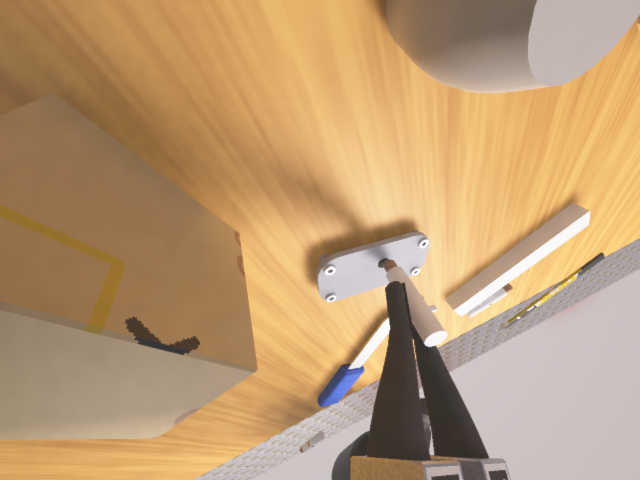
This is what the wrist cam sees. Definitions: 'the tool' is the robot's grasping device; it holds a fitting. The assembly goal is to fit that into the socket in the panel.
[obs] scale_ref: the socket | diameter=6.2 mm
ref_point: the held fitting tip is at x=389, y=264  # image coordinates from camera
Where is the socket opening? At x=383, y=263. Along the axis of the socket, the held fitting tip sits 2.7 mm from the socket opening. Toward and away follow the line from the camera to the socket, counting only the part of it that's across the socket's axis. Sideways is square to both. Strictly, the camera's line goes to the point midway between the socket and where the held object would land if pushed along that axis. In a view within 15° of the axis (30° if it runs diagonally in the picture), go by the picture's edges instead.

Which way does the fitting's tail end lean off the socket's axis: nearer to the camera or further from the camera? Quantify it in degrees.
8 degrees nearer
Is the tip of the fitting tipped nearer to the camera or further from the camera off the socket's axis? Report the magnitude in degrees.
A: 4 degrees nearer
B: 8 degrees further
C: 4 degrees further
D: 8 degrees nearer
B
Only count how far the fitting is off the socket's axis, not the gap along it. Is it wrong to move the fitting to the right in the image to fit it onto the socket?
Yes
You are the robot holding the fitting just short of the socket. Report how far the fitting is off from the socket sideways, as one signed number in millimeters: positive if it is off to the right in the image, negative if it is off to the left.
+1.7 mm
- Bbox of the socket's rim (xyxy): [378, 258, 389, 267]
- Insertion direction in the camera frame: [-0.34, -0.62, 0.71]
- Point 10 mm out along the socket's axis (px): x=394, y=277
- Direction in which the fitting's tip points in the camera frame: [-0.22, -0.57, 0.79]
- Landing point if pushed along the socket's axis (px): x=386, y=260
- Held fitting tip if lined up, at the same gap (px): x=386, y=266
